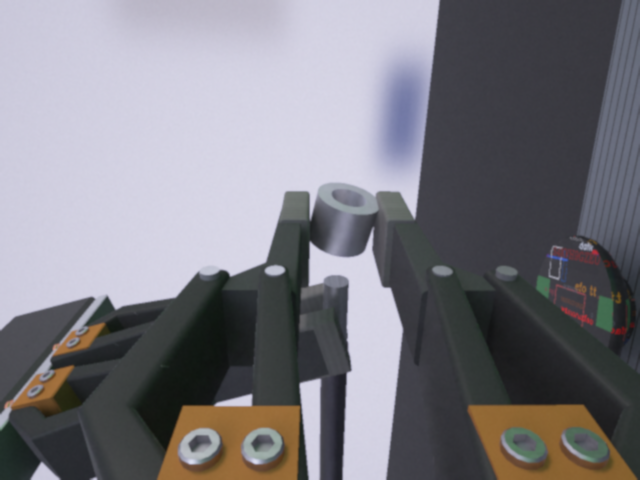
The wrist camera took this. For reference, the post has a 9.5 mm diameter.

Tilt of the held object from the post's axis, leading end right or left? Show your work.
Leading end at [336, 239]
10 mm back along its center line: [343, 216]
If it were straight, that would be at [337, 214]
The difference has a component of 6.1 px right
At about 2.79 px/mm, that's 6.1 / 2.79 = 2.2 mm
Its back end leans asin(2.2 / 10) = 13° that way, so its leading end points left
Answer: left
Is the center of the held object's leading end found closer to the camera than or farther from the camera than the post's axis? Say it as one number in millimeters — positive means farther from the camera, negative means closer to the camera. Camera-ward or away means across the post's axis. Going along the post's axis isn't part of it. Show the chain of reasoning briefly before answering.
Leading end at [336, 239], post at [336, 280]
Gap along the axis ≈ 14.6 mm
Pushed straight on, it lands at [335, 274]
Its miss has a component of 6.5 px farther from the camera
Scale that way ≈ 1.31 px/mm
Offset = 6.5 / 1.31 = 5.0 mm
Answer: +5.0
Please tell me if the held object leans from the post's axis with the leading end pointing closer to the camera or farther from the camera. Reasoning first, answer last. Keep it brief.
Leading end at [336, 239]
10 mm back along its center line: [343, 216]
If it were straight, that would be at [337, 214]
The difference has a component of 1.3 px closer to the camera
At about 1.02 px/mm, that's 1.3 / 1.02 = 1.3 mm
Its back end leans asin(1.3 / 10) = 7° that way, so its leading end points farther from the camera
Answer: farther
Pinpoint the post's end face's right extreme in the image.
[349, 281]
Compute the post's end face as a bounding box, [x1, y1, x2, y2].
[323, 274, 349, 287]
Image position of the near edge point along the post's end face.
[336, 287]
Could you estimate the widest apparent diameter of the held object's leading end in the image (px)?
61
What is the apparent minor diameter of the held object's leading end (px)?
31
